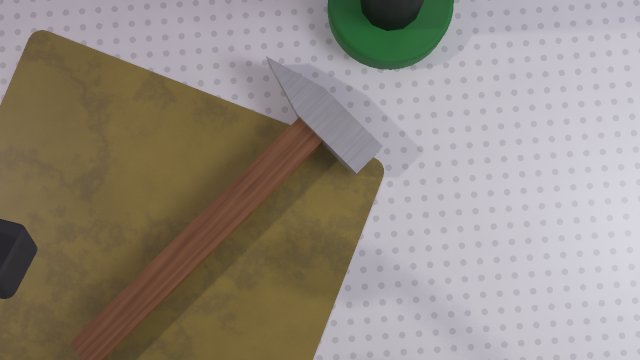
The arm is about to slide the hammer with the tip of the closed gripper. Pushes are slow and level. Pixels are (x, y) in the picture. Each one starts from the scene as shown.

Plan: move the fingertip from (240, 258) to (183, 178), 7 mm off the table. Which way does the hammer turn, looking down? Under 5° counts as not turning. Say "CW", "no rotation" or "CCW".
CW

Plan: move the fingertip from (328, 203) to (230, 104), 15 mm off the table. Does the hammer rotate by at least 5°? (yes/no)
yes

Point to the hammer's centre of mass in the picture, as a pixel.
(311, 135)

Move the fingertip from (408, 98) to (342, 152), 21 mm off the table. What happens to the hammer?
It slides, and turns clockwise by about 20° (seen from above).

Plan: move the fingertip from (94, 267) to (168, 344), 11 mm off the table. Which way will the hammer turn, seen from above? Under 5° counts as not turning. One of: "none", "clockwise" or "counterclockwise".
counterclockwise

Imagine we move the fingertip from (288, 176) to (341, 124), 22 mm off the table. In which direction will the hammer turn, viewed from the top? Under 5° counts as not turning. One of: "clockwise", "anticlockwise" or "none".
anticlockwise

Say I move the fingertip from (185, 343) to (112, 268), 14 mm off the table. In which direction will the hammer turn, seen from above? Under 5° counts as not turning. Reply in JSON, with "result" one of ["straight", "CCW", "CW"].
{"result": "CW"}
